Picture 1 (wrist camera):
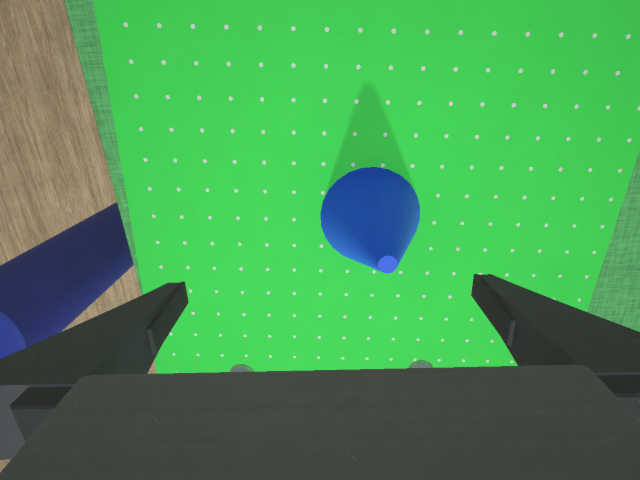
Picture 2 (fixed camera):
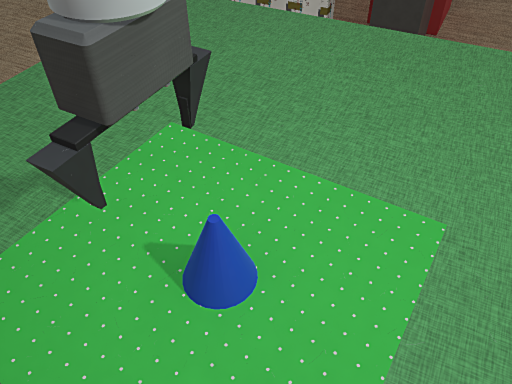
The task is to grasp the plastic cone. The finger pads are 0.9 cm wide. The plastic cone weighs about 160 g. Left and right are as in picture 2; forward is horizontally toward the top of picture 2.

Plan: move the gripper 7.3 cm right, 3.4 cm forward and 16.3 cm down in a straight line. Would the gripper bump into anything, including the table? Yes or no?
Yes
